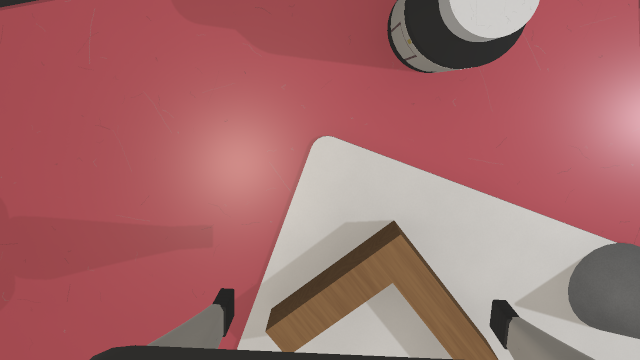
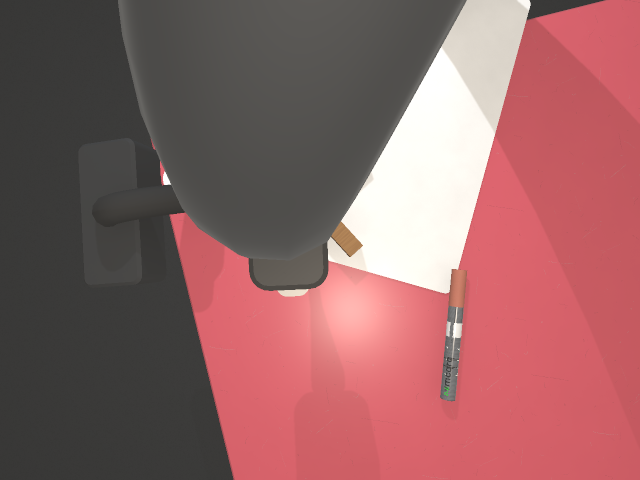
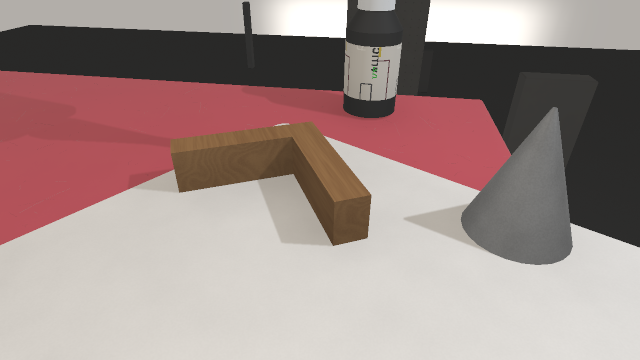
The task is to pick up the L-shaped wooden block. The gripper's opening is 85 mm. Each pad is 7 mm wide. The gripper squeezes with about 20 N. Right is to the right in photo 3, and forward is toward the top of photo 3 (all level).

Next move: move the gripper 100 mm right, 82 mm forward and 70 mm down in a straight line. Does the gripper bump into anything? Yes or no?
Yes
